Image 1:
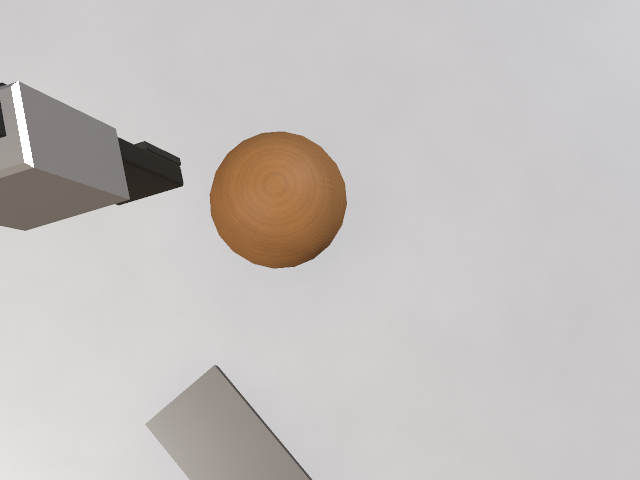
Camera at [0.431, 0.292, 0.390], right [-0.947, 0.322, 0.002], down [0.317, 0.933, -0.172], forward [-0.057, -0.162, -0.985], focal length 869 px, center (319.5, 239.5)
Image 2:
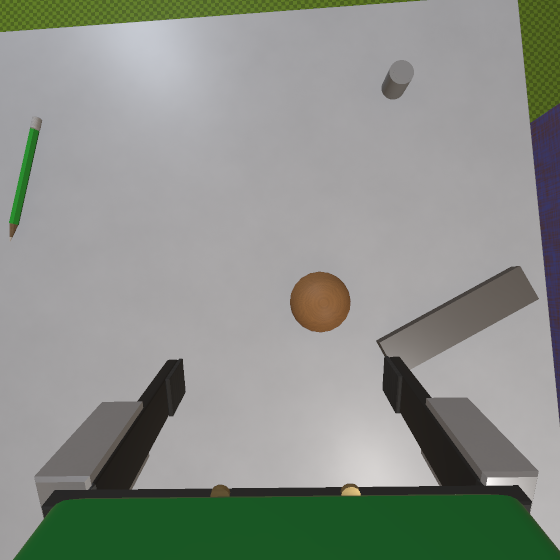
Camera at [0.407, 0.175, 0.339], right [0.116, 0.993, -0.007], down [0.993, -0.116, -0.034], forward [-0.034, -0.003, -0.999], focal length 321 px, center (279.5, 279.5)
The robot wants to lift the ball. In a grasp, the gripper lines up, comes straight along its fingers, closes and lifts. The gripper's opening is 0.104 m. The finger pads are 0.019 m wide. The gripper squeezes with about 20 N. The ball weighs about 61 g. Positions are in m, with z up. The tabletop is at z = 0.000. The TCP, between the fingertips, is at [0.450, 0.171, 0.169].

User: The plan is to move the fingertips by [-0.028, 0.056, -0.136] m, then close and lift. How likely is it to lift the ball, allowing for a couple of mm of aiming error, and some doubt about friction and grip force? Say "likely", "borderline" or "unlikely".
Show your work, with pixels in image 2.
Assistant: Open fingertips: [283, 301] and [393, 299]
Their height above the table: 0.033 m
Way in: clear.
The fingers overlap it by 0.025 m from their tips.
Width at the pads: 0.057 m
Once gripped, the pads press on it about 10° from head-on.
Weight: about 61 g
Center of mass: [320, 301]
The pads can hold that.
Answer: likely

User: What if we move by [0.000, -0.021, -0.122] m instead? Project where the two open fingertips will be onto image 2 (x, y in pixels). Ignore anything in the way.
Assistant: [202, 342] and [317, 341]

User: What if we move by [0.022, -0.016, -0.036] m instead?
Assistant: [180, 398] and [344, 396]

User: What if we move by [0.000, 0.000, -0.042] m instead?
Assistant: [204, 358] and [362, 356]
